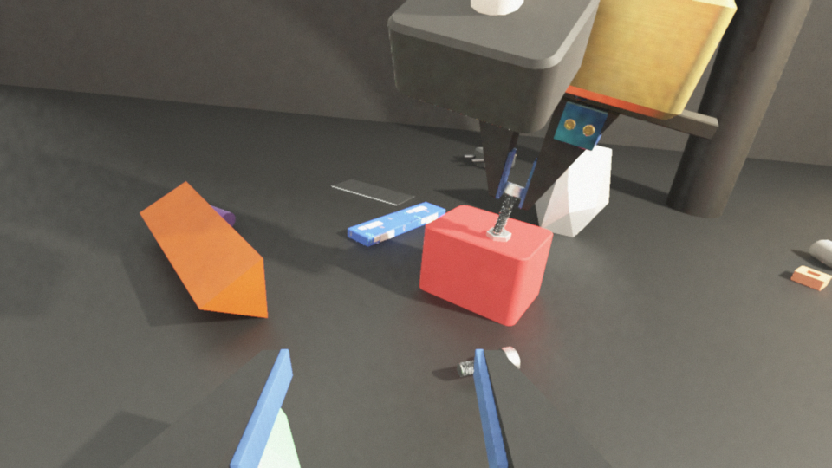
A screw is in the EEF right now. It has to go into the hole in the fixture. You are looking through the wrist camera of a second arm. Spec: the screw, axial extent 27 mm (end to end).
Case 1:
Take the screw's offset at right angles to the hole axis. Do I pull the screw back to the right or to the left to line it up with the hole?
right

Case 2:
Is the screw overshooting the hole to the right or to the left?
left

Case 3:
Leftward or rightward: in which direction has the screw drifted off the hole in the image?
Leftward

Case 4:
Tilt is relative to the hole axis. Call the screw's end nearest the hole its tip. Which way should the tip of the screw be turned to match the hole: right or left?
Right

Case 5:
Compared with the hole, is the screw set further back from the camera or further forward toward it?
Further forward

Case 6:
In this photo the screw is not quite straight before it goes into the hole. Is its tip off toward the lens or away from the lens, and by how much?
Toward the lens, 15°

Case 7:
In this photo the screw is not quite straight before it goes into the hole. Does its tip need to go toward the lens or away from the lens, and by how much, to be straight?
Away from the lens, 15°
